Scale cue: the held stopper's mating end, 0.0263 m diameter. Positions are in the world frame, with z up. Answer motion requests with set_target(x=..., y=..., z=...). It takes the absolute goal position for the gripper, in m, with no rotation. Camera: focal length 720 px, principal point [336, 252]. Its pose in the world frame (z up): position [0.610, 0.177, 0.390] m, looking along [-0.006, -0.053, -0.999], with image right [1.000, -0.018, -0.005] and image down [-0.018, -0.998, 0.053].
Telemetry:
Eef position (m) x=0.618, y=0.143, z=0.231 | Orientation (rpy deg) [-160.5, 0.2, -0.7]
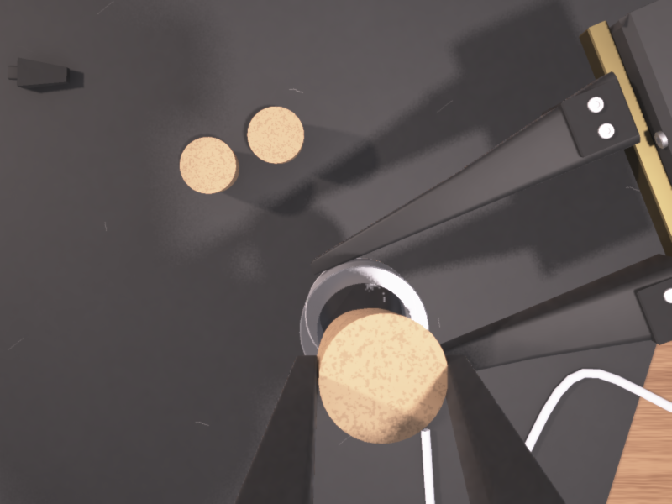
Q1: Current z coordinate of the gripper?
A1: 0.231

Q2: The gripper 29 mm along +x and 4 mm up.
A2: set_target(x=0.647, y=0.143, z=0.235)

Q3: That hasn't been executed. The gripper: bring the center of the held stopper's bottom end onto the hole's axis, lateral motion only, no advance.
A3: set_target(x=0.619, y=0.145, z=0.231)

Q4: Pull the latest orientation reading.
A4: [-160.5, 0.2, -0.7]
